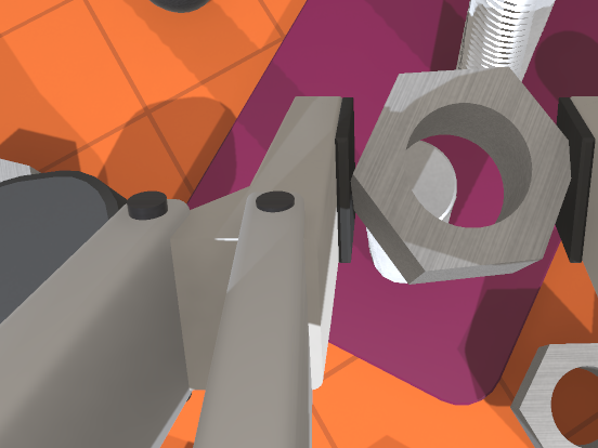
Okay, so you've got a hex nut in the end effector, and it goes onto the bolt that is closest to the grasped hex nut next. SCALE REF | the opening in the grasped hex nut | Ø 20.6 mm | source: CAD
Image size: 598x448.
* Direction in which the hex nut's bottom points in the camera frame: [-0.13, 0.29, 0.95]
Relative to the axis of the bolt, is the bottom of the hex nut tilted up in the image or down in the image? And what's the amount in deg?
0 deg
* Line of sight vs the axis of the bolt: 15 deg
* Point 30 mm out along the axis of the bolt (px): [412, 137]
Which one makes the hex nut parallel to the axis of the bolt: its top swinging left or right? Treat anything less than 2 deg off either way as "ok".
Left
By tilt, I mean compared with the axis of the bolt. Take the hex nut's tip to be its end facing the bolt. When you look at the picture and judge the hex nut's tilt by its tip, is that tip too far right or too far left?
The tip is too far left.
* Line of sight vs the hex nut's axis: 18 deg
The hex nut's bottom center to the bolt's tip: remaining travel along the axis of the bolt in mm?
Unclear when looking along the axis: roughly 11 to 28 mm. A look from the side would help.
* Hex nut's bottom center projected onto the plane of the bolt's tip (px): [442, 207]
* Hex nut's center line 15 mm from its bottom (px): [466, 167]
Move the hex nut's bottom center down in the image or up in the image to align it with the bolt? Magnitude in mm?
Up, 5 mm
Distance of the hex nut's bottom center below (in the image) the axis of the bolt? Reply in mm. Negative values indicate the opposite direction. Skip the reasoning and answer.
5
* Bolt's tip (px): [408, 184]
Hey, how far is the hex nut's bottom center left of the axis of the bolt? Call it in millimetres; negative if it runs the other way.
-7
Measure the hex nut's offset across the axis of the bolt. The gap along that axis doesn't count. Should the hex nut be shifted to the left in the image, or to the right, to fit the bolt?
It should be shifted to the left.
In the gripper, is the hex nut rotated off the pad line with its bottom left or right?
Left
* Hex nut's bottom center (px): [447, 189]
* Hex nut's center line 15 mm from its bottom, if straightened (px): [454, 166]
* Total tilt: 8 deg
